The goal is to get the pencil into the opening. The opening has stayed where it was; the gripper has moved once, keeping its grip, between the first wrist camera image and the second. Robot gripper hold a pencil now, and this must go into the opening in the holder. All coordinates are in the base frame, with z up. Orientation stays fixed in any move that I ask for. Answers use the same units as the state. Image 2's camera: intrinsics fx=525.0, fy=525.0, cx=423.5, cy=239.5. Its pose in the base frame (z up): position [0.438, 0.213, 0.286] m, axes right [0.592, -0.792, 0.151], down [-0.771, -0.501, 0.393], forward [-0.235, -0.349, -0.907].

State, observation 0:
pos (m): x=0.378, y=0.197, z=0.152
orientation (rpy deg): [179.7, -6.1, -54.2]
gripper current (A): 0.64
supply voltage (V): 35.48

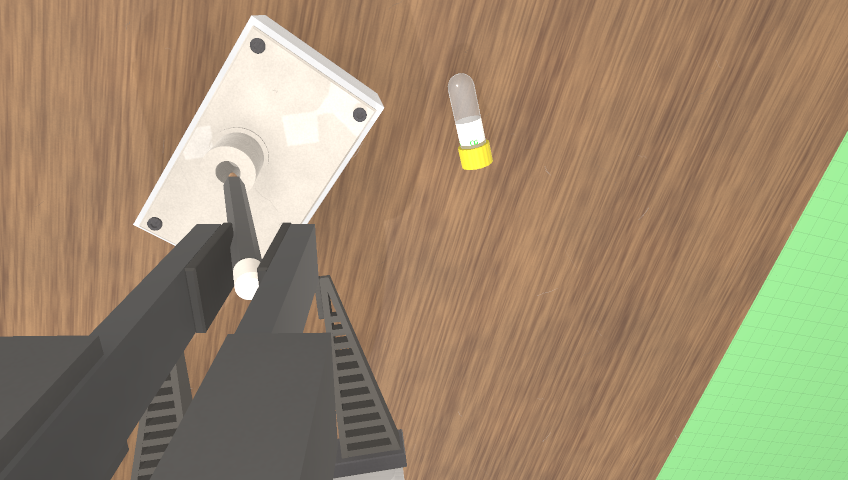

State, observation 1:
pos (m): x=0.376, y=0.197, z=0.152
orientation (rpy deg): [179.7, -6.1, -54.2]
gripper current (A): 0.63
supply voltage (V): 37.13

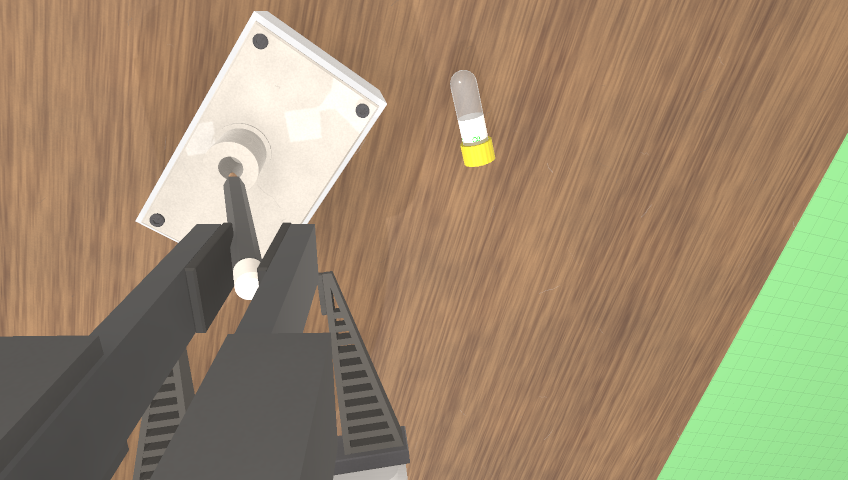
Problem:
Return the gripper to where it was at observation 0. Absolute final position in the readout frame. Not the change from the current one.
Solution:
x=0.378, y=0.197, z=0.152
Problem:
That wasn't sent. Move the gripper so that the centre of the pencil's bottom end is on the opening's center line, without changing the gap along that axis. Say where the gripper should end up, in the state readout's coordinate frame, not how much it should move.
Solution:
x=0.374, y=0.198, z=0.152
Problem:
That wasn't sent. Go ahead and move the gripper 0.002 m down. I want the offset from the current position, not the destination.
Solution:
x=0.000, y=0.000, z=-0.002
